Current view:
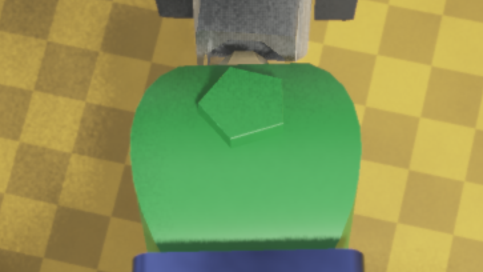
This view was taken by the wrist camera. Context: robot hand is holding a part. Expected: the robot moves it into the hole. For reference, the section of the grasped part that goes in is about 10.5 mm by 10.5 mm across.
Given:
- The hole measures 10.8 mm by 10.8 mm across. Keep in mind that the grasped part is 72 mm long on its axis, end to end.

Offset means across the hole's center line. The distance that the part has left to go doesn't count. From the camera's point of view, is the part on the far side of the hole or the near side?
The near side
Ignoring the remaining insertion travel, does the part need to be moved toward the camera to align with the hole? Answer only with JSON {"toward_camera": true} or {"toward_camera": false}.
{"toward_camera": false}
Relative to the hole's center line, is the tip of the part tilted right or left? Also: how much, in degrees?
6° left
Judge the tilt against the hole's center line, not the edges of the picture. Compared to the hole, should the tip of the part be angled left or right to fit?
Right.
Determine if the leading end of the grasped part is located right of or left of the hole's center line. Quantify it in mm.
0 mm
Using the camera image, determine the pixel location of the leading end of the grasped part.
[244, 65]
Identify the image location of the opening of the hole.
[245, 66]
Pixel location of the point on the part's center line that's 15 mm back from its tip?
[245, 156]
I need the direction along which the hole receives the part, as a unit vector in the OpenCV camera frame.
[0.10, -0.90, 0.43]
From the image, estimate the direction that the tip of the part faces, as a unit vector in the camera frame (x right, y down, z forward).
[-0.01, -0.90, 0.43]
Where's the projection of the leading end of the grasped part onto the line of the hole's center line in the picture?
[244, 73]
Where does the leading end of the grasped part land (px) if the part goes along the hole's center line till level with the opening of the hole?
[244, 59]
